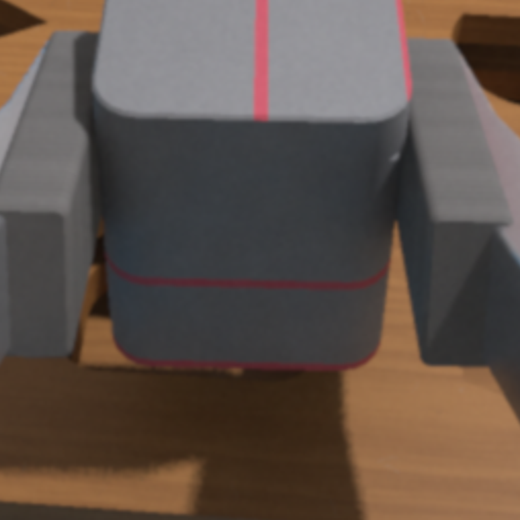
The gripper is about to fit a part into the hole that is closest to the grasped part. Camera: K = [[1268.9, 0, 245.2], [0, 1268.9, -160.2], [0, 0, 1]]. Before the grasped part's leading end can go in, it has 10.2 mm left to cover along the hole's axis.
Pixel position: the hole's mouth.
(193, 284)

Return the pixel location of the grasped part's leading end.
(247, 275)

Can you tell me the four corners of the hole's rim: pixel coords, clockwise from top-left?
(86, 196), (319, 210), (315, 384), (50, 367)

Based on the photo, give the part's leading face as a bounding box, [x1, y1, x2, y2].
[107, 190, 384, 373]

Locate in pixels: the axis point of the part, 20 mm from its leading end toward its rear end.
(249, 174)

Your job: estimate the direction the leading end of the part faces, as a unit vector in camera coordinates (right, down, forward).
[-0.01, 0.82, 0.57]

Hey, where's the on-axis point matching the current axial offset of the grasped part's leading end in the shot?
(192, 237)

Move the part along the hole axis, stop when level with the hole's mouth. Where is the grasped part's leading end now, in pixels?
(246, 322)

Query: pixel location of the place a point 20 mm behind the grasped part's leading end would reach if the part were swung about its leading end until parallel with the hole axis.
(249, 174)

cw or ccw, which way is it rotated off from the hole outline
ccw

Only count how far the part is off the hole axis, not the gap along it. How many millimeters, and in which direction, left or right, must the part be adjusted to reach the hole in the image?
7 mm, left

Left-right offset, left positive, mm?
-7 mm

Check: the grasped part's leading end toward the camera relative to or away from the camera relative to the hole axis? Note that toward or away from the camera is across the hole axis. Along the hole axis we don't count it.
Toward

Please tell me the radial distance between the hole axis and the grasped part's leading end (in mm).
10
